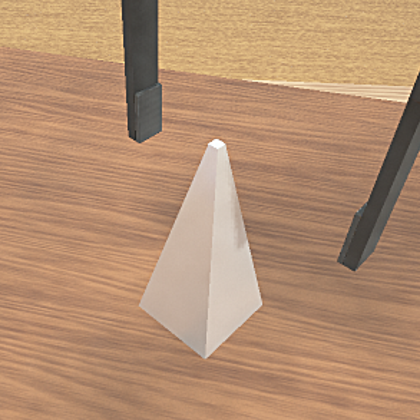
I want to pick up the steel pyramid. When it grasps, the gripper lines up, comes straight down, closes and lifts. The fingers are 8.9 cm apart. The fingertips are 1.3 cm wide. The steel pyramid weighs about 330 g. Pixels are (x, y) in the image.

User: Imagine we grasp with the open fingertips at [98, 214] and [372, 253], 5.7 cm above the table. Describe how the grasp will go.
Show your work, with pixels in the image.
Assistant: Way in: clear.
The fingers overlap it by 0.9 cm from their tips.
They only catch its edge, so the first finger pushes it aside.
Answer: A finger catches its edge, and pushes it aside.
